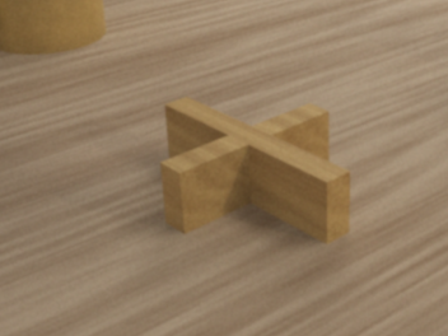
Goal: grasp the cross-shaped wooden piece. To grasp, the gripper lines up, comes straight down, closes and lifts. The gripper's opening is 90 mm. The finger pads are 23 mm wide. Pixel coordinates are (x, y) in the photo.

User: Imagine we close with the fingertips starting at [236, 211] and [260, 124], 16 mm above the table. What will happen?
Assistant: It's held firmly, and lifts cleanly.
